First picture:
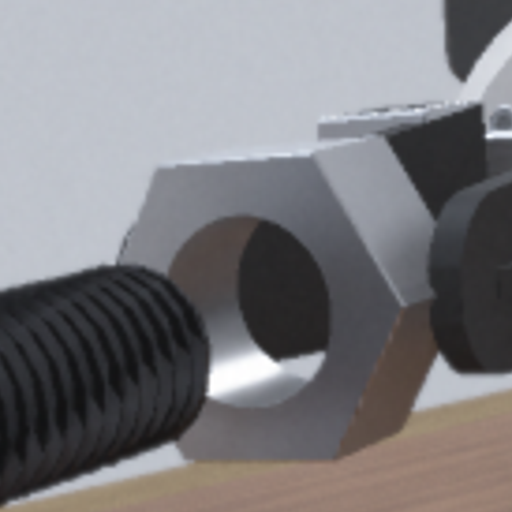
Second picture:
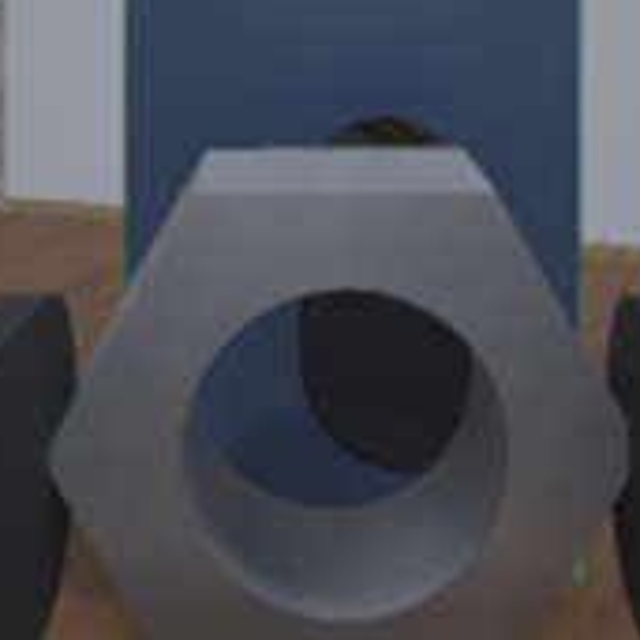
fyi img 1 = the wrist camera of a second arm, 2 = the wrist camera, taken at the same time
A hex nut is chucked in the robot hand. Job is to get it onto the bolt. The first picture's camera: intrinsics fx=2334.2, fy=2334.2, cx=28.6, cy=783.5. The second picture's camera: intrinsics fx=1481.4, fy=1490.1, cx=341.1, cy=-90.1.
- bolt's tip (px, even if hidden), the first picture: (135, 355)
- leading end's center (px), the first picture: (245, 312)
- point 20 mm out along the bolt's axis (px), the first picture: (233, 325)
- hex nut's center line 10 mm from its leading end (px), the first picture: (288, 299)
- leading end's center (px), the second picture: (334, 369)
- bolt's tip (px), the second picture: (419, 357)
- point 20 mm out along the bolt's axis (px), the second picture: (437, 447)
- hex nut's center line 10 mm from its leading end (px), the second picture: (340, 415)
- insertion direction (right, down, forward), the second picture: [-0.01, 0.00, 1.00]
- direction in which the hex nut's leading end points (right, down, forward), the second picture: [-0.05, 0.00, 1.00]
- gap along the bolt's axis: 11.3 mm
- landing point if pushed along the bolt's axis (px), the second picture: (333, 325)
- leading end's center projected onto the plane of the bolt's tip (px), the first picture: (189, 329)

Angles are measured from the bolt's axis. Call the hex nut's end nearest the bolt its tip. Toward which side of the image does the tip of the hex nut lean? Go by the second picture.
Left

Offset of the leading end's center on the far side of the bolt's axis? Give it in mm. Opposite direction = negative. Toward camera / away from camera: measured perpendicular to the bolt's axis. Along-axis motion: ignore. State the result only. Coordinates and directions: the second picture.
-3.3
